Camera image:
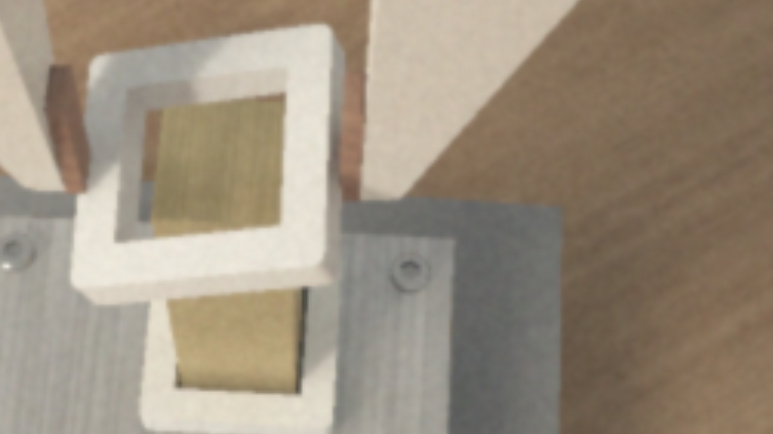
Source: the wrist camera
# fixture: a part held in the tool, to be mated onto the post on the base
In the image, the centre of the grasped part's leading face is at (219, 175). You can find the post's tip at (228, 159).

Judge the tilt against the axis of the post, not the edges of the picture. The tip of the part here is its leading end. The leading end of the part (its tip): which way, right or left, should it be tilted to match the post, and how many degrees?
Left, 18°
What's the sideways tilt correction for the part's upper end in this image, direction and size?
Right, 18°
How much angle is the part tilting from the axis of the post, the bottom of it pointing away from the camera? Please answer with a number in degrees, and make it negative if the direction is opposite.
1
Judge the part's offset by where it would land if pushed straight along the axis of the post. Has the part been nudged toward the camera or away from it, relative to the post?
Toward it
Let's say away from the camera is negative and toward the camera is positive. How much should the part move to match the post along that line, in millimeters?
-7.3 mm
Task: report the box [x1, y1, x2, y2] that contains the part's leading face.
[92, 47, 346, 307]
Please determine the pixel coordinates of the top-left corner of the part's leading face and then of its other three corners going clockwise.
(111, 79), (346, 47), (340, 284), (92, 307)
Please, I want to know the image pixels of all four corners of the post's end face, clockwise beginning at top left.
(165, 96), (303, 103), (293, 226), (150, 219)
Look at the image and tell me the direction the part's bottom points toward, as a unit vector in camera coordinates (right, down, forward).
[0.25, 0.23, 0.94]
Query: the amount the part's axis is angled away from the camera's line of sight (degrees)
32
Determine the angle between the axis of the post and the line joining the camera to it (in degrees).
29
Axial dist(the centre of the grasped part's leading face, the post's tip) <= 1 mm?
no
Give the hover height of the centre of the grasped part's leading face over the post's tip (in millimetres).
10.6
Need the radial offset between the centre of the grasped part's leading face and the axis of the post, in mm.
7.4
